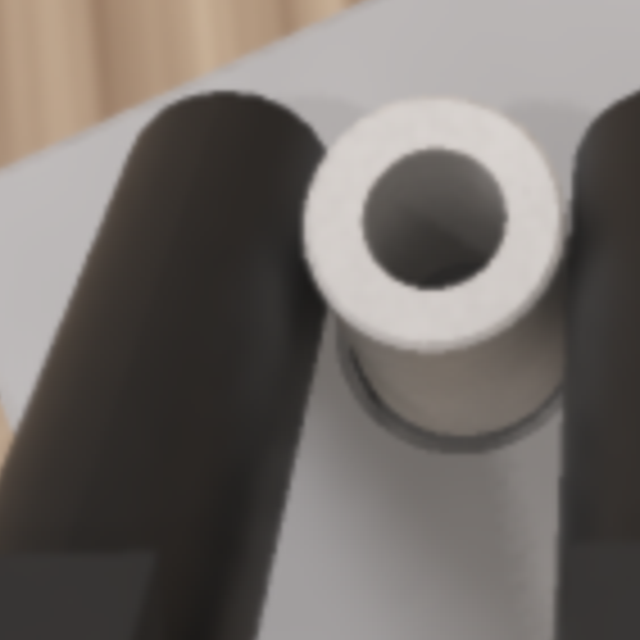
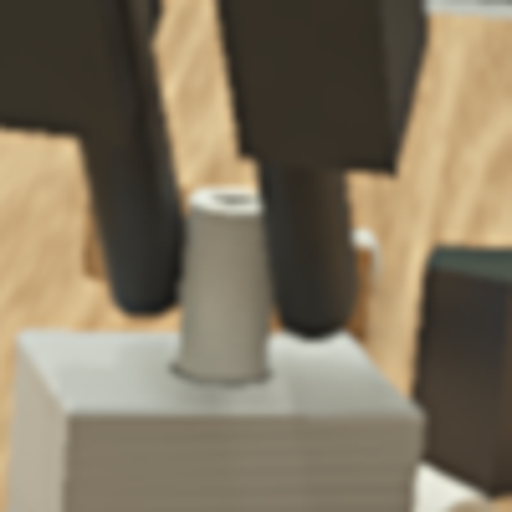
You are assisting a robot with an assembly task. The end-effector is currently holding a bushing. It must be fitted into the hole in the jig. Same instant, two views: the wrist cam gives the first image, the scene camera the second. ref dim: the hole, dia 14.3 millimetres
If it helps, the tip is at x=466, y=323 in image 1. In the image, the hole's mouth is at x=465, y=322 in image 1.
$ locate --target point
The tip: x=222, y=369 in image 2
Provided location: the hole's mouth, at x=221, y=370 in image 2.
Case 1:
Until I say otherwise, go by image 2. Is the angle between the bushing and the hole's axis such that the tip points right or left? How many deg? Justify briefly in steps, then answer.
Tip at x=222, y=369
20 mm back along its center line: x=232, y=238
If it were straight, that would be at x=232, y=238
The difference has a component of 0.1 px right
At about 6.83 px/mm, that's 0.1 / 6.83 = 0.0 mm
Its top leans asin(0.0 / 20) = 0° that way
Final answer: 0 degrees
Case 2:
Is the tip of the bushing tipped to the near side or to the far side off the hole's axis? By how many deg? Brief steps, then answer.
If it were straight, the bushing would be seen about 75° from end-on
It's seen about 75° from end-on
Its top leans 75 - 75 = 0°
Final answer: 0 degrees
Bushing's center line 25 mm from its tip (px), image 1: x=436, y=222
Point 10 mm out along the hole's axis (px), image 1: x=453, y=286
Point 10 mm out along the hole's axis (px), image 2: x=226, y=305
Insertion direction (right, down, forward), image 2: [-0.07, 0.96, 0.29]
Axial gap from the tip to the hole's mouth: 0.2 mm
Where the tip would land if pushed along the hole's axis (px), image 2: x=221, y=370
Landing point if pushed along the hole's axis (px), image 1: x=466, y=323
